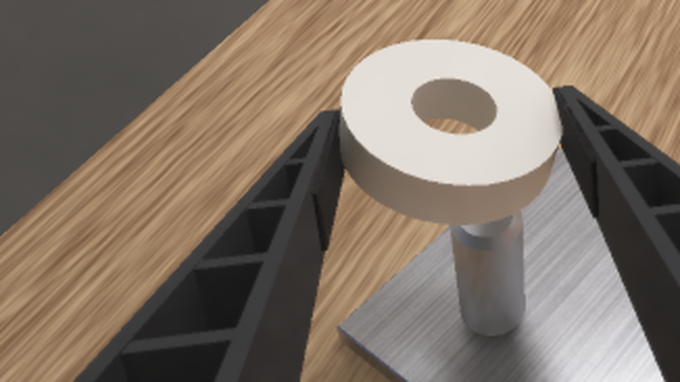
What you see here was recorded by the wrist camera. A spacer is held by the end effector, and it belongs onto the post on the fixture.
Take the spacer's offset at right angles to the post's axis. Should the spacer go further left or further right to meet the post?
right
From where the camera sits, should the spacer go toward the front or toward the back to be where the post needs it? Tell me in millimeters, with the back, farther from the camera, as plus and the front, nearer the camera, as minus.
-2.7 mm
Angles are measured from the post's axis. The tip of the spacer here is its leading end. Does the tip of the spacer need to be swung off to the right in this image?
Yes.
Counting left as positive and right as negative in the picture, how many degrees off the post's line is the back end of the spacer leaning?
-12.1°
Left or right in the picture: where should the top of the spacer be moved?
Left
